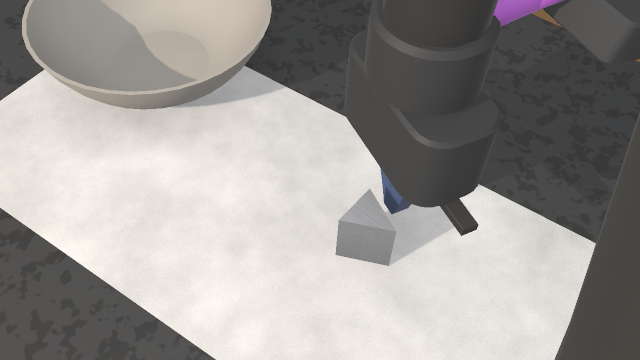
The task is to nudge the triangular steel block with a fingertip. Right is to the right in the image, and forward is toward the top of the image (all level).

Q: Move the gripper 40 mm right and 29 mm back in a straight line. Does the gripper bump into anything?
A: No
